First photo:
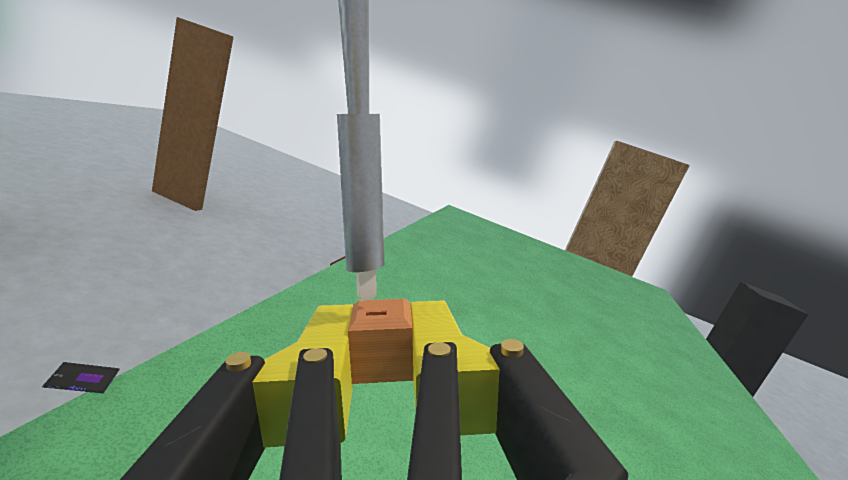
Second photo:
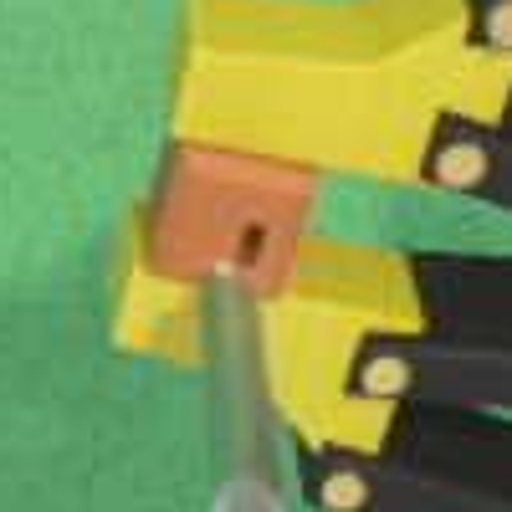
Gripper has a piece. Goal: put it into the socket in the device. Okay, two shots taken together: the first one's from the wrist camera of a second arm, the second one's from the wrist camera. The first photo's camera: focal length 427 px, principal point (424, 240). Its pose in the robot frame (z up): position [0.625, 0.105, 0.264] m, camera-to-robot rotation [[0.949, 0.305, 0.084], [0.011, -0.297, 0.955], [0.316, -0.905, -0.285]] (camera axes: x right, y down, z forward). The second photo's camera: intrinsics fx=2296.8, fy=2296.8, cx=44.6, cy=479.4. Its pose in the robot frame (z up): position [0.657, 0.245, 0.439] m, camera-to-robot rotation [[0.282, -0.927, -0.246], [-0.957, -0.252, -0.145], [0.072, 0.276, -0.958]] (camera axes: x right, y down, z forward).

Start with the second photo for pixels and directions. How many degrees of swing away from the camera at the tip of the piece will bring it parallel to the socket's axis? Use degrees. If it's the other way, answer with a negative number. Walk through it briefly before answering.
If it were straight, the piece would be seen about 30° from end-on
It's seen about 29° from end-on
Its back end leans 30 - 29 = 1° closer to the camera, so its tip points farther from the camera
Answer: -1
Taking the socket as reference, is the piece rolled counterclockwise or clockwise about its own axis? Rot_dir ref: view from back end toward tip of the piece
Counterclockwise
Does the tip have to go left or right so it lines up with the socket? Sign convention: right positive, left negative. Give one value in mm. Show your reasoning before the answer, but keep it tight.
Tip at (226, 274), socket at (250, 248)
Gap along the axis ≈ 2.8 mm
Pushed straight in, it lands at (225, 260)
Its miss has a component of 26.0 px left
Scale that way ≈ 10.05 px/mm
Offset = 26.0 / 10.05 = 2.6 mm
Answer: 2.6
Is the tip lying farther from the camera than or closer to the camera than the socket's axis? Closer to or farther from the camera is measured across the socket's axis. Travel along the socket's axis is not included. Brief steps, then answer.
The second photo: tip at (226, 274), socket at (250, 248)
The first photo: tip at (367, 298), socket at (375, 312)
Let g be the gap along the axis, d the offset away from the second photo's camera, and s the offset to the right in the second photo
s ≈ -2.6 mm
In the second photo it looks 2.4 mm out along the axis: 0.48 g + 0.88 d + 0.01 s = 2.4
In the first photo it looks 3.5 mm out along the axis: 0.89 g - 0.12 d - 0.43 s = 3.5
Solving: g = 2.8 mm, d = 1.2 mm
Answer: Farther
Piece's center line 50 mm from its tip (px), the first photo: (357, 78)
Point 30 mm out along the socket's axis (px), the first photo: (369, 188)
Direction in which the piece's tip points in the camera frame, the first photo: [0.00, 0.95, 0.30]
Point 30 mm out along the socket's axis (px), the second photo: (266, 411)
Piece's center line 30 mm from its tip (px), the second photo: (242, 439)
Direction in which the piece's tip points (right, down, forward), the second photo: [0.02, -0.56, 0.83]
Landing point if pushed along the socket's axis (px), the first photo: (367, 309)
